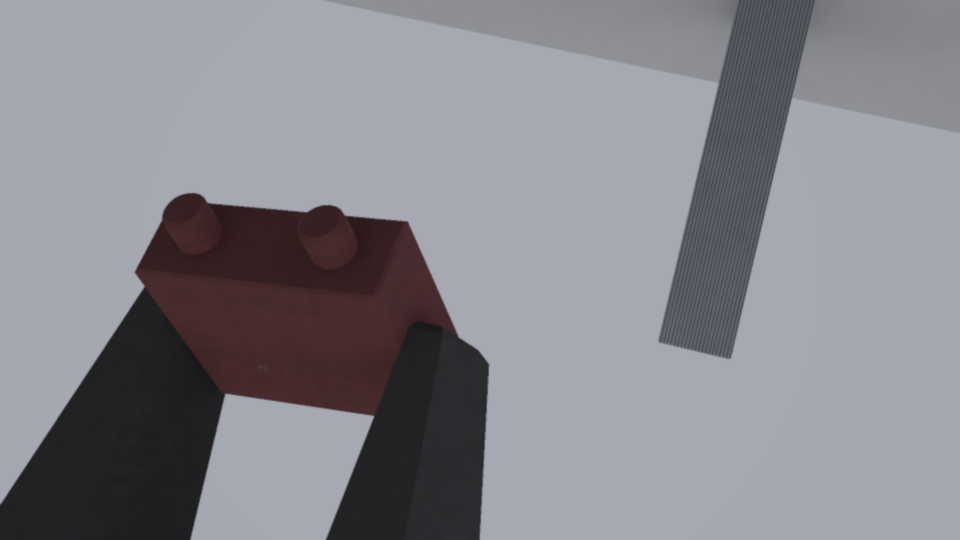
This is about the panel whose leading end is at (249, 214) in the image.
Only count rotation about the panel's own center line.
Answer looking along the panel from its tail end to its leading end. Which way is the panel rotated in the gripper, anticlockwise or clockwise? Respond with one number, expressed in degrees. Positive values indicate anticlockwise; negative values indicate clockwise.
-6
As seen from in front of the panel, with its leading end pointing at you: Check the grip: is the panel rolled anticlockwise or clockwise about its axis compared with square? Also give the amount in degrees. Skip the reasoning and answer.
Anticlockwise, 6°
